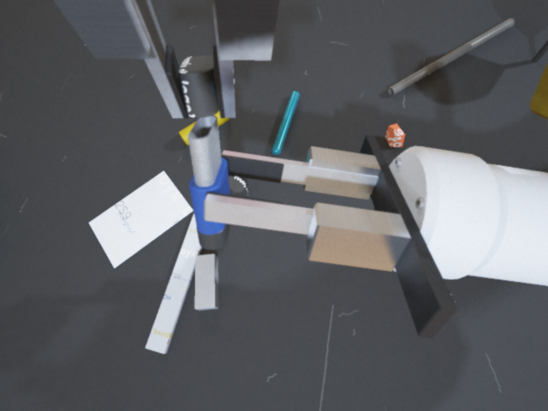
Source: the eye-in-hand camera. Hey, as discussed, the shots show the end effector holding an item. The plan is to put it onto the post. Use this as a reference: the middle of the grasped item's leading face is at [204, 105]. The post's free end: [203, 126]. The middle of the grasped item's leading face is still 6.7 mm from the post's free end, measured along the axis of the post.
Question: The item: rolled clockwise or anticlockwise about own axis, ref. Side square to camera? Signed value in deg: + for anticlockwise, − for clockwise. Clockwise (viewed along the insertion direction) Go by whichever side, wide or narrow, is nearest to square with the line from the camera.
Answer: -7
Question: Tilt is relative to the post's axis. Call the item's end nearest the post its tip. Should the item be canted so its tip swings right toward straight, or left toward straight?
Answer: Left
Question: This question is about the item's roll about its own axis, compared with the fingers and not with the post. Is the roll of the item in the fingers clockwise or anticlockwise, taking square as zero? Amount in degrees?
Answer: 0 degrees
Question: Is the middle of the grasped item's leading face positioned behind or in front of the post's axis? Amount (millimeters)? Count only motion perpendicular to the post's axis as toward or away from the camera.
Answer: 6.3 mm behind
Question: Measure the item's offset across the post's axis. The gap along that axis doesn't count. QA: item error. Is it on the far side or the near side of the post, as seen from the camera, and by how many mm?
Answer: Far side, 6.3 mm
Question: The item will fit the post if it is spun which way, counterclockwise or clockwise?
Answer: clockwise
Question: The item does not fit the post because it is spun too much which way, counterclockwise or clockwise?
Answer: counterclockwise
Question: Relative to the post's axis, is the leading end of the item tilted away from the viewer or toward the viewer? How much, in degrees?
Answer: 1 degree toward
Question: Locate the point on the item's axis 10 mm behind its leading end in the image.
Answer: [200, 80]
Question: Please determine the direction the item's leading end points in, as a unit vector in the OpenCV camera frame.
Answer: [0.04, 0.80, 0.60]
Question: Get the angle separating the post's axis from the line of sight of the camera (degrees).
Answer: 67
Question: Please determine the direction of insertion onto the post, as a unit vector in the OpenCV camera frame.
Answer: [-0.01, 0.79, 0.61]
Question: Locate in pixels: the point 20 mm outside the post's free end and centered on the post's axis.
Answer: [197, 77]
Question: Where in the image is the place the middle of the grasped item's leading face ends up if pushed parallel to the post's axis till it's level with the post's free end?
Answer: [206, 120]
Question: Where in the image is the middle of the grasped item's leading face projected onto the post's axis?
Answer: [201, 110]
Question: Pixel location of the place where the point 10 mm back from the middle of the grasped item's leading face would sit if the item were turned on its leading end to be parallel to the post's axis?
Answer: [202, 80]
